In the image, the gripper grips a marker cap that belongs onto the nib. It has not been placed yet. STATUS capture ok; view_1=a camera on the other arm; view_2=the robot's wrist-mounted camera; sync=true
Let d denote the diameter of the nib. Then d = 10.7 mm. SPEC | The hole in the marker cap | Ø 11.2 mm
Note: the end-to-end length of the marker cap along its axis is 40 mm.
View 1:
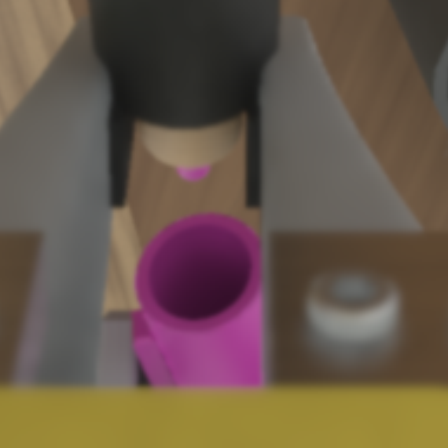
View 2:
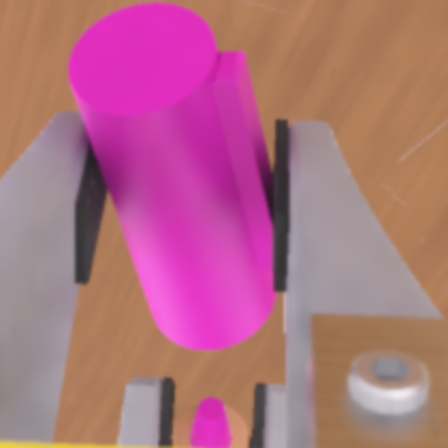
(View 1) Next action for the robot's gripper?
Tilt the marker cap's rear end 10° to the left, pivoting on its leading end. Shift the marker cap 1 mm toward the viewer. Then slide it straight on.
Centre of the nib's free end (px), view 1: (193, 166)
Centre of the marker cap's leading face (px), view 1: (199, 271)
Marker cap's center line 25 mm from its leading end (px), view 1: (245, 382)
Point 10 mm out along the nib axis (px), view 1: (196, 222)
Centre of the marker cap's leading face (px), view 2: (213, 295)
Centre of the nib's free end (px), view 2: (211, 408)
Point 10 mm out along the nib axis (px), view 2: (212, 364)
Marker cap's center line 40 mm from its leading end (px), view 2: (142, 58)
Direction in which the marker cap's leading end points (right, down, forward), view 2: [0.16, 0.73, 0.67]
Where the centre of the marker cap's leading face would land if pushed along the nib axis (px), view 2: (211, 397)
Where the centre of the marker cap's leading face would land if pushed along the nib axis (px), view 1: (193, 152)
